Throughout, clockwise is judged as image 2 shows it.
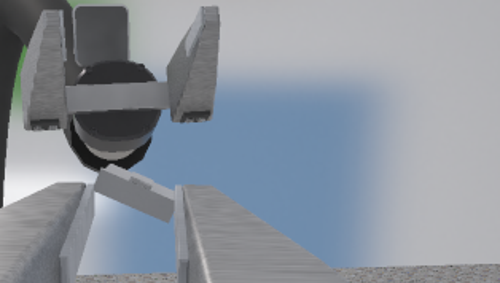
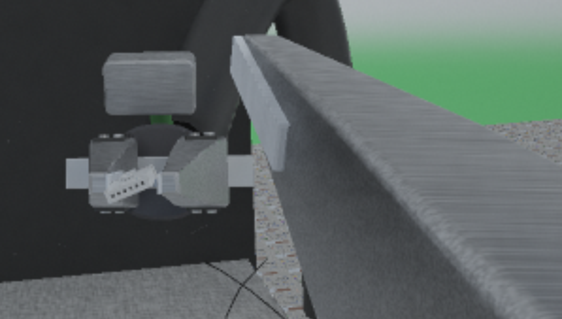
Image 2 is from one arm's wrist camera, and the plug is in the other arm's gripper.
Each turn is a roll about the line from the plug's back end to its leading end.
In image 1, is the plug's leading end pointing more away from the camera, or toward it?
Away

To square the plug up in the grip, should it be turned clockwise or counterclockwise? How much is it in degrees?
22° clockwise

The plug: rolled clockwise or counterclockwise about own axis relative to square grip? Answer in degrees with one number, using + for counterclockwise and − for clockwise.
22
